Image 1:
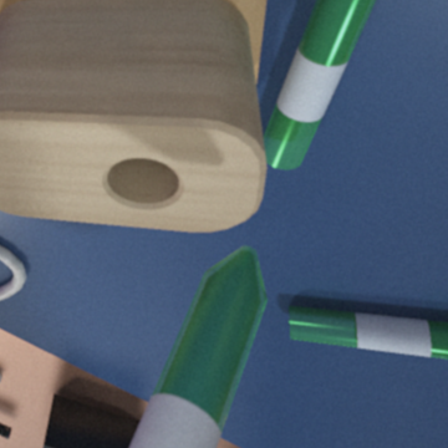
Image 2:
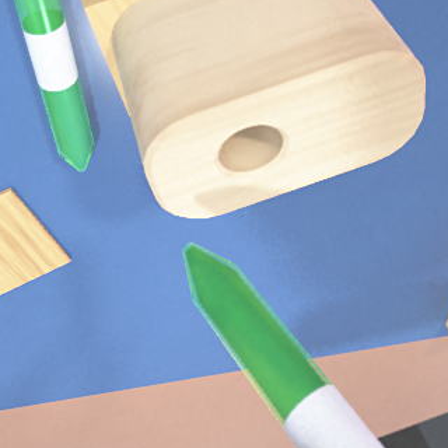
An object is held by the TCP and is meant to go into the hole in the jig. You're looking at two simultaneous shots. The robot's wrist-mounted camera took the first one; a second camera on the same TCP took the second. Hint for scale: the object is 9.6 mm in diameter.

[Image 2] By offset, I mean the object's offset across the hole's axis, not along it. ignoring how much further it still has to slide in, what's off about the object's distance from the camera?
it's too far
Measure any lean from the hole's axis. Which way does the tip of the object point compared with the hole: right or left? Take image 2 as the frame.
Left
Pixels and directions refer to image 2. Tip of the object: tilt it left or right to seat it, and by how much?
Right by 18.2°
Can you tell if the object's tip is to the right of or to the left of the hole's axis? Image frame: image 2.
Left
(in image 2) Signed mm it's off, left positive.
17.2 mm
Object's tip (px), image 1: (248,251)
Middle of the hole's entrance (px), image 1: (142,184)
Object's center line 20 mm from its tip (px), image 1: (212,344)
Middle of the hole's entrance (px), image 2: (252,152)
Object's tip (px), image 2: (188,247)
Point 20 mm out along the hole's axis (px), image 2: (288,237)
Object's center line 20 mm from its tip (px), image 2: (255,336)
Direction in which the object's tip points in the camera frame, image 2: [-0.52, -0.53, 0.67]
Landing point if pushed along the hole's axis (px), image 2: (169,185)
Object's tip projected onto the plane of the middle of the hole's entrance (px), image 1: (242,186)
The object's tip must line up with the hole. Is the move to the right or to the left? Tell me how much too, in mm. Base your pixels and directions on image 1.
17.3 mm left
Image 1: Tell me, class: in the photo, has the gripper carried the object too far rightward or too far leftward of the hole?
It has carried it too far rightward.
